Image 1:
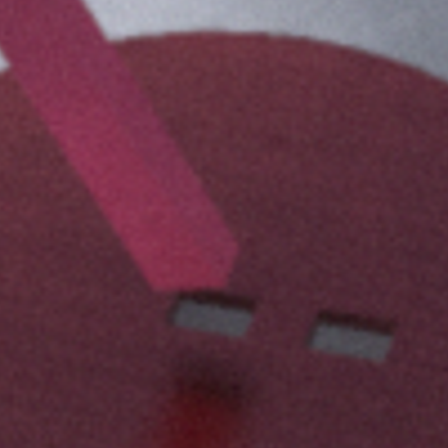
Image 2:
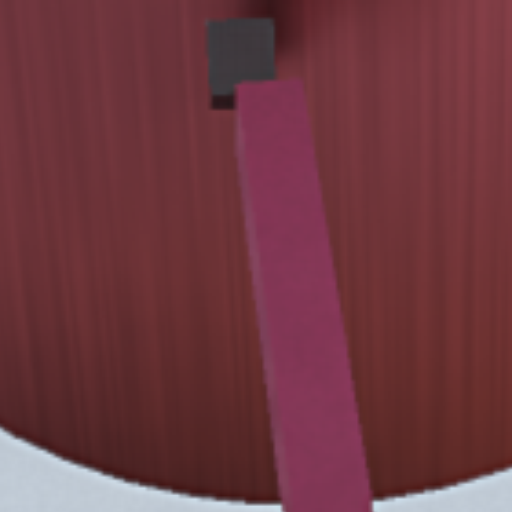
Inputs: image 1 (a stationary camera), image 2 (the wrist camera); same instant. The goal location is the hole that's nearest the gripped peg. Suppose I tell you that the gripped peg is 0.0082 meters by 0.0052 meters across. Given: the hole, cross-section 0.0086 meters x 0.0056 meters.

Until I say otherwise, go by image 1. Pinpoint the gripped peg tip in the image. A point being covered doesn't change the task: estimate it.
[196, 268]
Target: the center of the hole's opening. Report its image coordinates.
[211, 310]
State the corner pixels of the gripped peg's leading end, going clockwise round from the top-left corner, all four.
[169, 249], [239, 247], [224, 287], [153, 288]
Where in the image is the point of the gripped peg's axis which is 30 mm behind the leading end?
[67, 66]
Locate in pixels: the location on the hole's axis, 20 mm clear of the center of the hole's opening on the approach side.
[191, 169]
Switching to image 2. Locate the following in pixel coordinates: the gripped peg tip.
[268, 115]
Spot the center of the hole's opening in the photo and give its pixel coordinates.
[241, 64]
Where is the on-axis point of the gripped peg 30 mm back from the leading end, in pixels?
[317, 446]
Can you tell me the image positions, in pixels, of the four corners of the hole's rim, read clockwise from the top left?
[205, 19], [273, 17], [277, 107], [210, 109]
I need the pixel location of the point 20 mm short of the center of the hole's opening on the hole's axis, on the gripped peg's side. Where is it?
[238, 199]
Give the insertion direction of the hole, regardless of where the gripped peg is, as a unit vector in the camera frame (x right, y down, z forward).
[-0.01, -0.44, 0.90]
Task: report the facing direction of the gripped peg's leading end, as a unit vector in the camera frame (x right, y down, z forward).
[-0.12, -0.68, 0.72]
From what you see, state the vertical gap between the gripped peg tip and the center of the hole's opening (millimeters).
8.5 mm
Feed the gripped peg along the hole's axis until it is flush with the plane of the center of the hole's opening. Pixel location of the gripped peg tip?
[268, 62]
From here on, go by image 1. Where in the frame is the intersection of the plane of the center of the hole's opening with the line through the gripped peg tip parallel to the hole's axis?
[205, 326]
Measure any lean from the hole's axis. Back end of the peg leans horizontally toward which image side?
Left
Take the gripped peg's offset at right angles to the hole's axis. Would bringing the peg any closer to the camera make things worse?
Yes
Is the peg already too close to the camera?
Yes
